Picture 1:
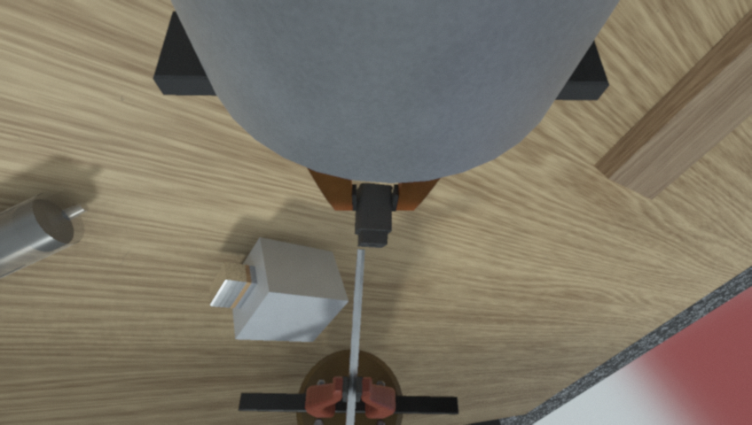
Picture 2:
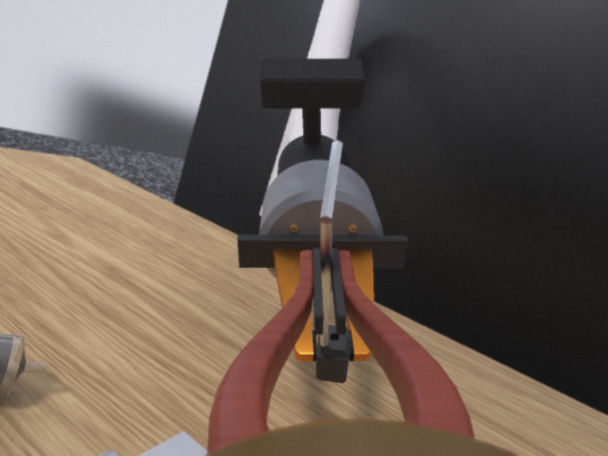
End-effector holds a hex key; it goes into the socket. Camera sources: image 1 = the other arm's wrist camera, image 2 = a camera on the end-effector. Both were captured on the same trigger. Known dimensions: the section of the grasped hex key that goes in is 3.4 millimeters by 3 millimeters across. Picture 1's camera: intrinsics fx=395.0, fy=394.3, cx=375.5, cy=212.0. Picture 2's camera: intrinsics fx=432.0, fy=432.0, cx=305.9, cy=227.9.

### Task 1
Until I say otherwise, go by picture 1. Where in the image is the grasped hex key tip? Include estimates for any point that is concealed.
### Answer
[361, 249]

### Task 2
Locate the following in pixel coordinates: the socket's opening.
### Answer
[372, 245]

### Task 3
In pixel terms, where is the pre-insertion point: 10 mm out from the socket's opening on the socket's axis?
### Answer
[371, 270]

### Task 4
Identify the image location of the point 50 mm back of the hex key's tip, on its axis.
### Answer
[353, 374]

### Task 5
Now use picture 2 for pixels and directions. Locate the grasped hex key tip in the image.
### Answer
[324, 343]

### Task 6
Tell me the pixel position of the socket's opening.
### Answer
[334, 337]

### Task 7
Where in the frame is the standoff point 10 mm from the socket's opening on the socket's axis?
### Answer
[335, 322]

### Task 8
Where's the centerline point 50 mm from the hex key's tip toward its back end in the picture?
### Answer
[325, 275]

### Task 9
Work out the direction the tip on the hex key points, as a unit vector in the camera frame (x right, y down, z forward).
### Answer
[0.02, 0.63, 0.78]

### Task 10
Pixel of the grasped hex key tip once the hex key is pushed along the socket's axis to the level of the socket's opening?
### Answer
[324, 344]

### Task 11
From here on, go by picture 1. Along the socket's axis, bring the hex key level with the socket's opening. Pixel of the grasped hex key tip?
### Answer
[361, 246]

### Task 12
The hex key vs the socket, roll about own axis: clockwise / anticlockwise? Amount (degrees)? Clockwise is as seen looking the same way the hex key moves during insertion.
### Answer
Hard to tell from this view: probably between 27 degrees clockwise and 5 degrees anticlockwise. I'd look again from closer, or from another side.

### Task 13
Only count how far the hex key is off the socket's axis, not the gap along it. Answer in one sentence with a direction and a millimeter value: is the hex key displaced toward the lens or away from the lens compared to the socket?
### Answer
It is displaced 3 mm away from the lens.

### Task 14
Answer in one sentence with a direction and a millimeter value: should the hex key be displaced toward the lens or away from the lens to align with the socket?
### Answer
It should be displaced 3 mm toward the lens.

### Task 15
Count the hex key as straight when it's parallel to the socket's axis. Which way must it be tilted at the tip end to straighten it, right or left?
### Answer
left

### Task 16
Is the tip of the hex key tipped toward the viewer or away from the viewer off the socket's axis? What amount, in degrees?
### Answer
Toward, 8 degrees

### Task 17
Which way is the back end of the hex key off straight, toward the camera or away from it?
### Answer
Away from the camera, by 8°.

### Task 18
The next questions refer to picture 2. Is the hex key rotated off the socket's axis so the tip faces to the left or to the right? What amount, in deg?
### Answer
Right, 1 degree

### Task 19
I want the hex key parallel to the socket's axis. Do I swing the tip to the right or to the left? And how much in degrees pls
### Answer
Left, 1 degree
